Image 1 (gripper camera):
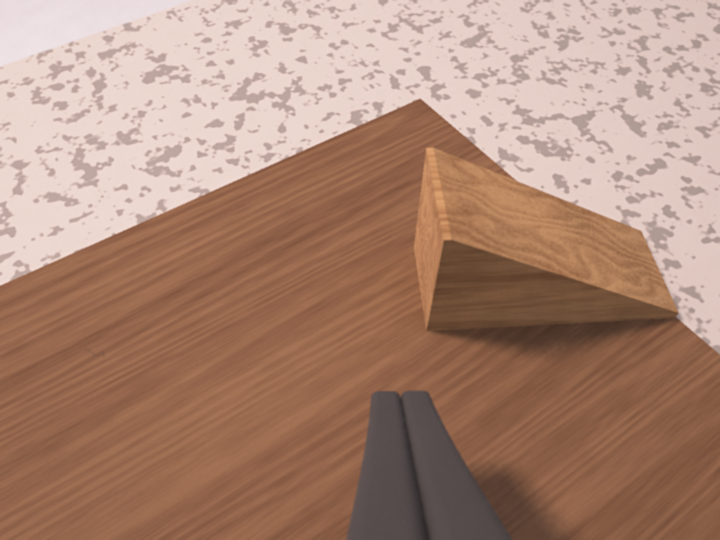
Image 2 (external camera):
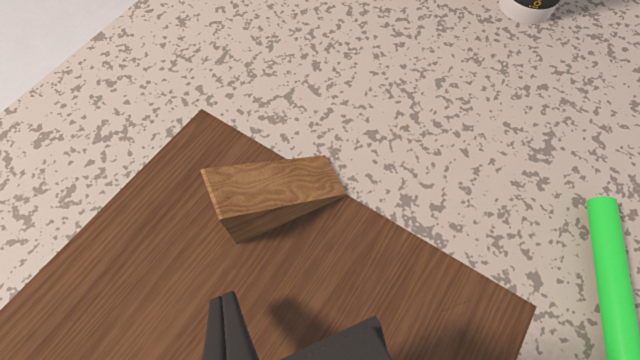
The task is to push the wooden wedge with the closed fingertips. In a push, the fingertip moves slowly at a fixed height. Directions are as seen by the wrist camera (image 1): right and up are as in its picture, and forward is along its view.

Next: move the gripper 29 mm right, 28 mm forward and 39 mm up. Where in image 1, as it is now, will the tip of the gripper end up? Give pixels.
(495, 239)

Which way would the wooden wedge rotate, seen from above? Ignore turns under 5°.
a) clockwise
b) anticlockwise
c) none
a
